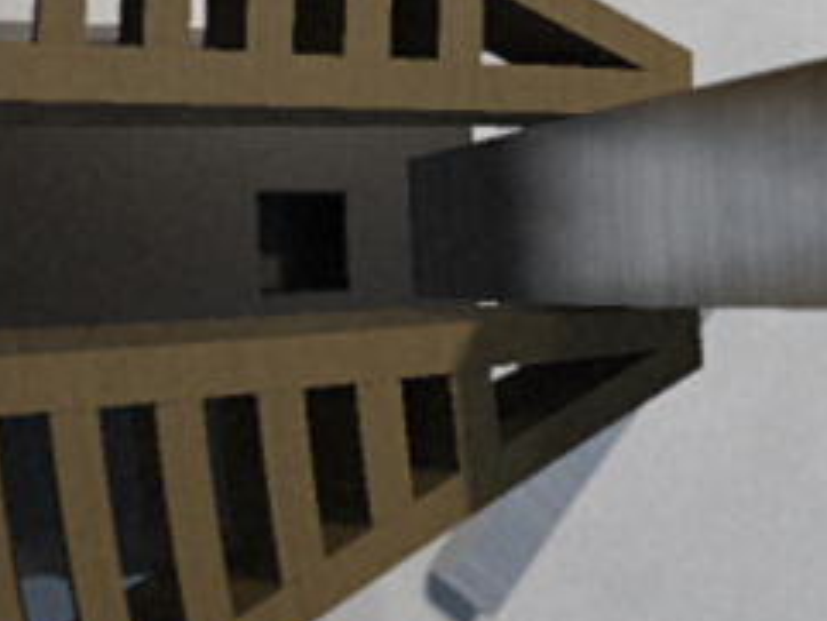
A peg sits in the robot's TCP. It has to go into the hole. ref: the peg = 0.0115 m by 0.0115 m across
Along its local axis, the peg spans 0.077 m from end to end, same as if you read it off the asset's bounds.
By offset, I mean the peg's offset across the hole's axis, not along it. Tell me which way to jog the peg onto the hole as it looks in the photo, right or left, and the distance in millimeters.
Left, 4 millimeters

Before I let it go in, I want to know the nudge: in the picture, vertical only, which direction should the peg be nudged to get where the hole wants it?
Down

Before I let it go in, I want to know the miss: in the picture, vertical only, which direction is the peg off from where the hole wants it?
Up

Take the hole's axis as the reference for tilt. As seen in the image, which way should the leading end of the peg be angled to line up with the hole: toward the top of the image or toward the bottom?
top
